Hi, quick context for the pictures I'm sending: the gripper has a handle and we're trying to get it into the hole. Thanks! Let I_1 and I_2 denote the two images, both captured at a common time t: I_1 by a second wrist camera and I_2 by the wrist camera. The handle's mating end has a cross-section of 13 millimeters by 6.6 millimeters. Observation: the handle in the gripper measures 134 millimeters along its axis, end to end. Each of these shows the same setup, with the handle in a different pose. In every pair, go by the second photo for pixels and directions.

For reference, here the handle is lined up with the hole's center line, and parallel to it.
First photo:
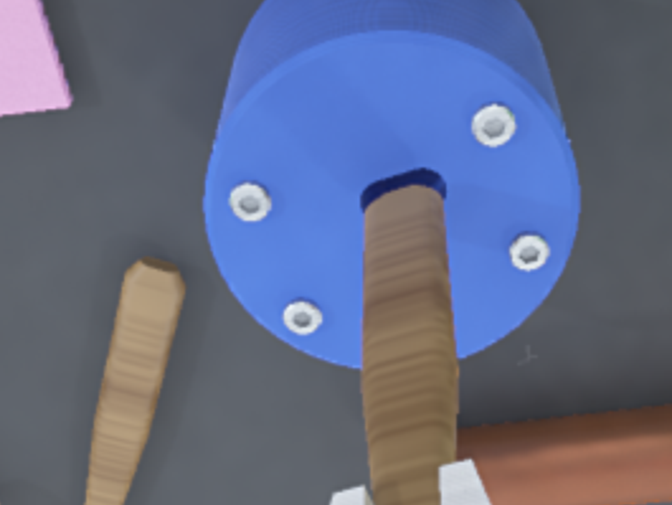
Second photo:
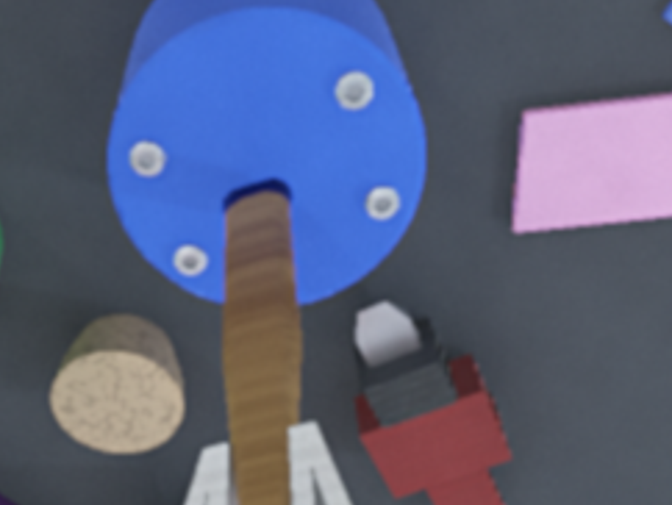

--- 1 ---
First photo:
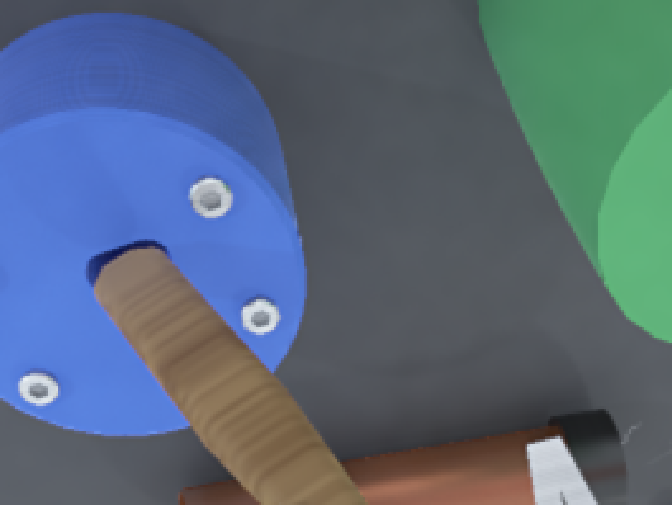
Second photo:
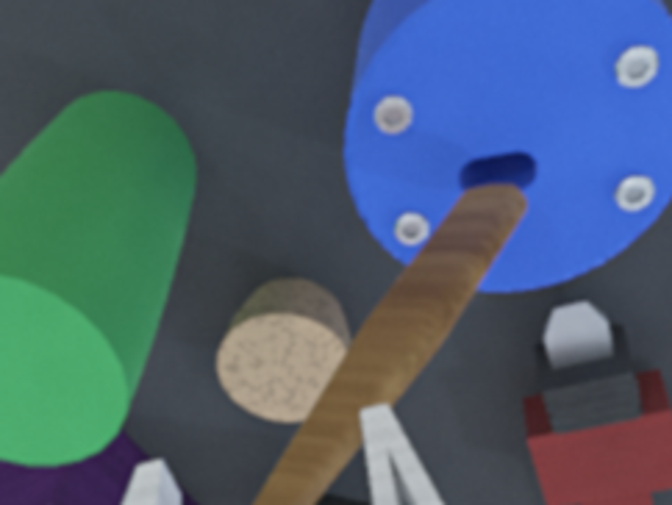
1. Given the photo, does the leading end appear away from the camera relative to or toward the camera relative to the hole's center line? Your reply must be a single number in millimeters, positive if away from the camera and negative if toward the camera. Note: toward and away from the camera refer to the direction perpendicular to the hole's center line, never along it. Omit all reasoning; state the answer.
2.2

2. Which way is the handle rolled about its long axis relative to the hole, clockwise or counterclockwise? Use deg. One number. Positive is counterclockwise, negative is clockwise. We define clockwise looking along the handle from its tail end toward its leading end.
3
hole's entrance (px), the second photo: (497, 174)
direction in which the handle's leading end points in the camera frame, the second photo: [0.49, -0.63, 0.60]

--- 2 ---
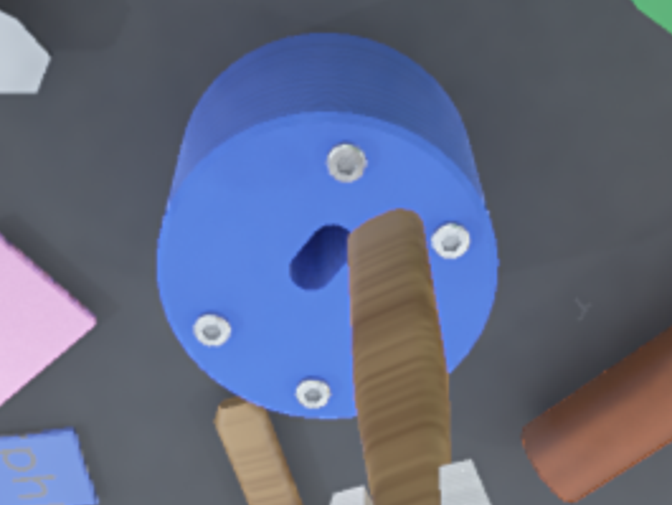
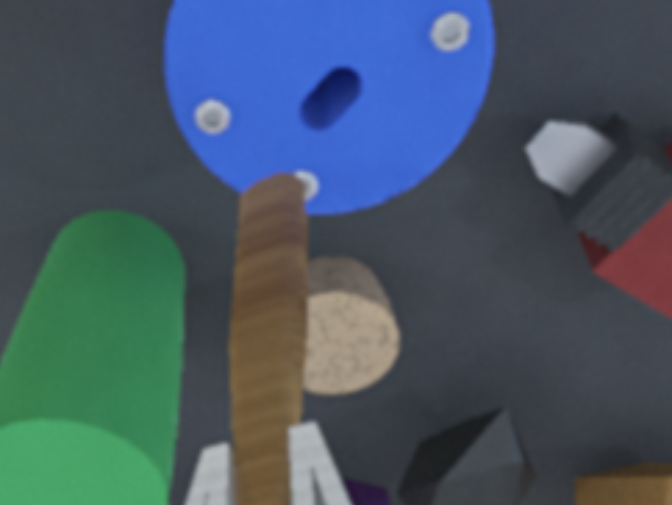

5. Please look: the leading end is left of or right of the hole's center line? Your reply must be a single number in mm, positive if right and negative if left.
-11.3

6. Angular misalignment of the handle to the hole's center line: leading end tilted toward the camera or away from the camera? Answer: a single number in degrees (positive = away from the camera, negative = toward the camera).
0

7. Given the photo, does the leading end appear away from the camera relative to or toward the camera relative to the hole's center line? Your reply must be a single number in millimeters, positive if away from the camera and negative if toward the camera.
11.1

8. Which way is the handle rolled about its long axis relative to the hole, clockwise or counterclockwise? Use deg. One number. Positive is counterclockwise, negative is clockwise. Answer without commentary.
-27
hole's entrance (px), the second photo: (330, 99)
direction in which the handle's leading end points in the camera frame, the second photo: [0.04, -0.72, 0.69]
